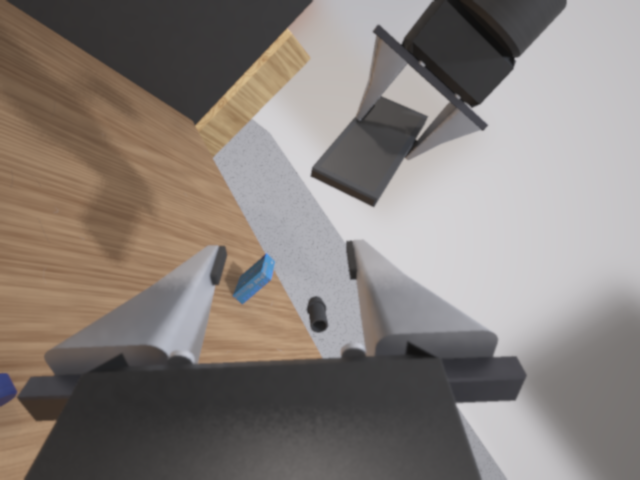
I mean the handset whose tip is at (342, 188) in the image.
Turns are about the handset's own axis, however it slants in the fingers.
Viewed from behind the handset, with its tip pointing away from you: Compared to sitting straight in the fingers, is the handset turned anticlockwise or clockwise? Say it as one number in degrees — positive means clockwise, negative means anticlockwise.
25
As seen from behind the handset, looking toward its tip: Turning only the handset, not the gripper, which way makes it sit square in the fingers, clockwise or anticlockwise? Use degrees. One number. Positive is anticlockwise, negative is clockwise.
25
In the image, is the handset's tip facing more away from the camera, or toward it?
Toward
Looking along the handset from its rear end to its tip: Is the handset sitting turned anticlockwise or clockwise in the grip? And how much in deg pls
25° clockwise
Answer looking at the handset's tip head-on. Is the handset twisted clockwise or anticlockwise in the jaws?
Anticlockwise
